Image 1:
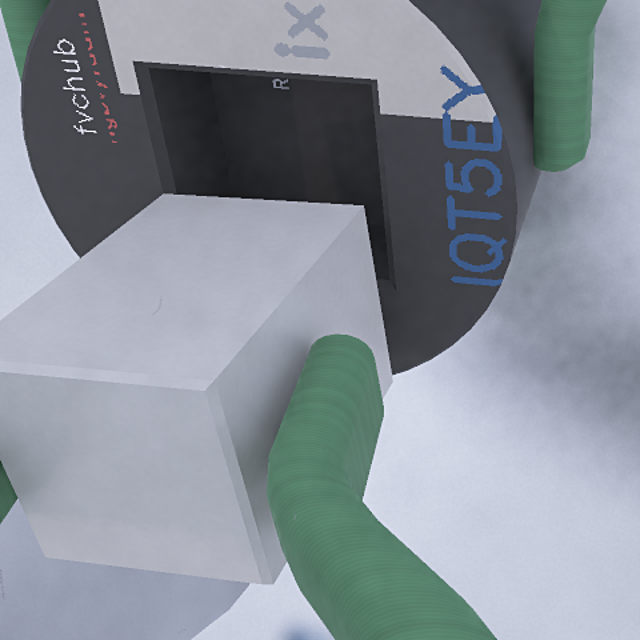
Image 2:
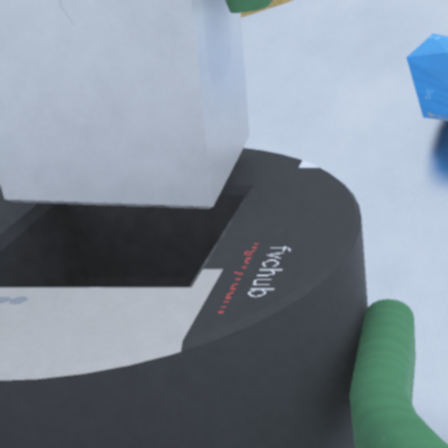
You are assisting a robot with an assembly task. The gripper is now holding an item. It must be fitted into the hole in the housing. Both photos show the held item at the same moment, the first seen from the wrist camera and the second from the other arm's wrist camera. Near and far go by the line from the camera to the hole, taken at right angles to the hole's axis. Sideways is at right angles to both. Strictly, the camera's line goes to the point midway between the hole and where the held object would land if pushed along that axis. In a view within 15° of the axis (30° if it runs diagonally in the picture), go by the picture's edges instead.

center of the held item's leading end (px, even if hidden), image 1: (285, 288)
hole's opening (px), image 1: (272, 183)
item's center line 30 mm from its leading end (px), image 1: (155, 438)
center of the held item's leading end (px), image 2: (142, 168)
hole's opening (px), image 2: (116, 229)
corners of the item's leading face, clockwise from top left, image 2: (14, 202), (86, 134), (244, 140), (209, 208)
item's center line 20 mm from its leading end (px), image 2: (120, 28)
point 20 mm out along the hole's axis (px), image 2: (78, 79)
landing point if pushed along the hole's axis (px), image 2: (146, 188)
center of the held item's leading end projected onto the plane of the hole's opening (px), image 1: (294, 275)
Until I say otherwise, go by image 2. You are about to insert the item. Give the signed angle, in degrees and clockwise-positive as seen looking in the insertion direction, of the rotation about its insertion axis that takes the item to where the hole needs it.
+3.7°
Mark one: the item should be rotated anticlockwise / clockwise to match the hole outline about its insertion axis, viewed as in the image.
clockwise
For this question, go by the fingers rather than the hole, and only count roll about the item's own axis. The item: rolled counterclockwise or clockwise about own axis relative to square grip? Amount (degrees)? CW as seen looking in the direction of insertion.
clockwise, 0.1°
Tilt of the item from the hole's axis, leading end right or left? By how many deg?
left, 3.3°
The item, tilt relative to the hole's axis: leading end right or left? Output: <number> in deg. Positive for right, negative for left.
-3.3
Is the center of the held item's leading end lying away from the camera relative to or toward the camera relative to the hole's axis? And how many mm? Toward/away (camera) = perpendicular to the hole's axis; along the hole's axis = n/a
away, 12.4 mm
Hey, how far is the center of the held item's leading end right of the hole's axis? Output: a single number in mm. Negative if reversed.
5.0
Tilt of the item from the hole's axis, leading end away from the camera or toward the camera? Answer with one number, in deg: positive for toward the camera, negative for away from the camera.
-2.6
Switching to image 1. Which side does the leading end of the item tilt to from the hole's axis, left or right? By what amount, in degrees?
right, 3.8°
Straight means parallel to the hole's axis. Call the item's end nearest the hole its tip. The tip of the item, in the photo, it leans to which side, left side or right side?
right
